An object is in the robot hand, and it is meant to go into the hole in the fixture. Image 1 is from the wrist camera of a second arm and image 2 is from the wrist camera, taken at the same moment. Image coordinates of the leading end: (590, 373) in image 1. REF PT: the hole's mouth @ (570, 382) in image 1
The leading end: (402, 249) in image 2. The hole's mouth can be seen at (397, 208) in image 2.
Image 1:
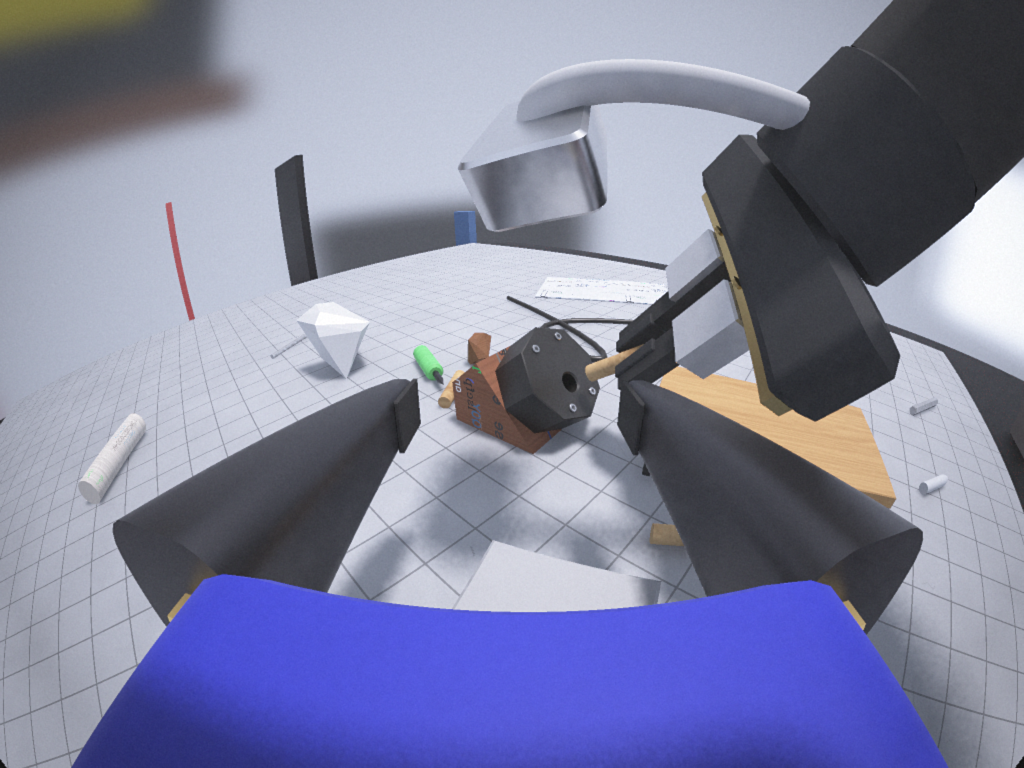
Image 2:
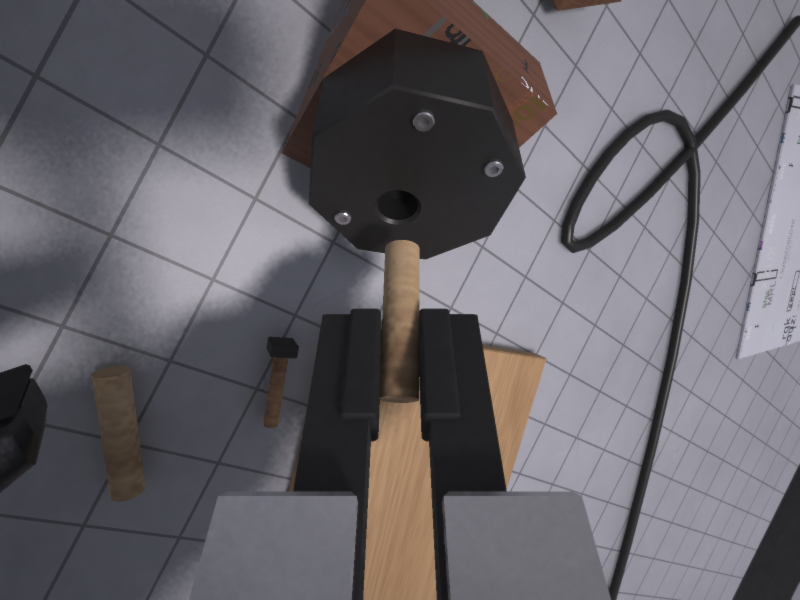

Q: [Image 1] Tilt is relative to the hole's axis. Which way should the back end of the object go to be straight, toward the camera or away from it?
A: Toward the camera, by 6°.
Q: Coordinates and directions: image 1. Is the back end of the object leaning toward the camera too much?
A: No
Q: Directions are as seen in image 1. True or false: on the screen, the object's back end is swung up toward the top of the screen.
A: False
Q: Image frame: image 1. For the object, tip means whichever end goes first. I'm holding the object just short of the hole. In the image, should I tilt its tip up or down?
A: Down
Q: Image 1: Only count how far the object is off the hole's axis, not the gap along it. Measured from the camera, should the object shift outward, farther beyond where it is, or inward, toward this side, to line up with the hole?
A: Inward
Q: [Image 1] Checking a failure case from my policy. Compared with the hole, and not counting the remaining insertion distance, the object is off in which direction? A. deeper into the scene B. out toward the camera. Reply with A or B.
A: A
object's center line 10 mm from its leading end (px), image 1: (606, 367)
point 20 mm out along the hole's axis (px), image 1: (597, 367)
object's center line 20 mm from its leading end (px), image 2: (400, 321)
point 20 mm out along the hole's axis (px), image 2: (396, 266)
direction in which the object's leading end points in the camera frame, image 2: [0.02, -0.91, 0.40]
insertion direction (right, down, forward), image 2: [0.01, -0.84, 0.55]
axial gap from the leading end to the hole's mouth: 0.0125 m
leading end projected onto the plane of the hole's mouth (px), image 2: (402, 214)
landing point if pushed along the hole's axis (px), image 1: (574, 382)
